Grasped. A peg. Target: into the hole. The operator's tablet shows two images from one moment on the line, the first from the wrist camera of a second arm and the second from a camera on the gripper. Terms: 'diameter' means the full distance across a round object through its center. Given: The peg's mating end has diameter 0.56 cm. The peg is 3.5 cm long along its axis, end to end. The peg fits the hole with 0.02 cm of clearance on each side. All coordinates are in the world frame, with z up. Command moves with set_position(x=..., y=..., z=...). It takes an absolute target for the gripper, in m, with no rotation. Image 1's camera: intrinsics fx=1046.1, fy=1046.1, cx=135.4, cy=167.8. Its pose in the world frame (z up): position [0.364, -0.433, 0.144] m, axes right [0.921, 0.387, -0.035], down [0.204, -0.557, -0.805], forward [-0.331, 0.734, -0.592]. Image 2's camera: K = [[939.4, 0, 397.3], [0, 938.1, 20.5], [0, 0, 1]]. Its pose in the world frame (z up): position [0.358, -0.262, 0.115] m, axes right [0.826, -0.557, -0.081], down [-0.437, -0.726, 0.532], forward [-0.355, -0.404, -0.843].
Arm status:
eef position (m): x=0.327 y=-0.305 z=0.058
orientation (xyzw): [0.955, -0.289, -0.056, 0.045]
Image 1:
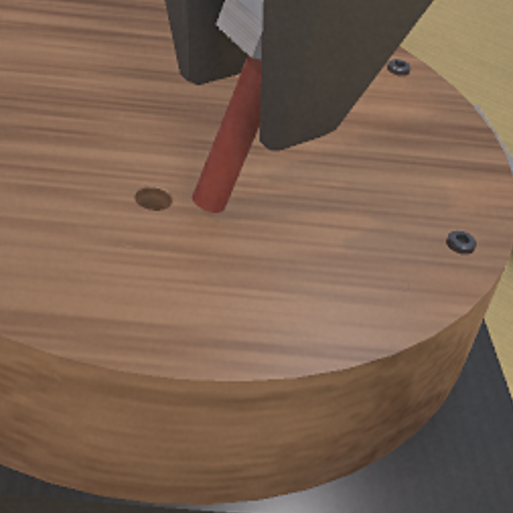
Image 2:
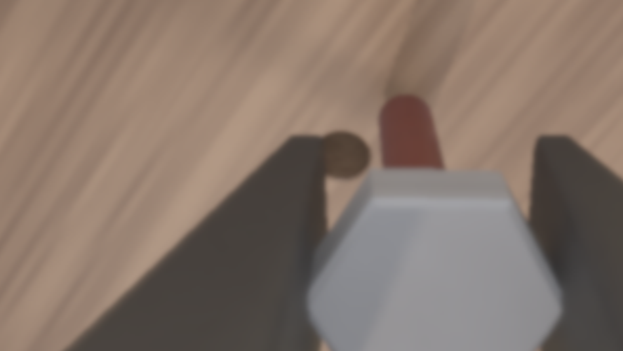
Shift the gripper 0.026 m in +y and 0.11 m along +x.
set_position(x=0.437, y=-0.279, z=0.058)
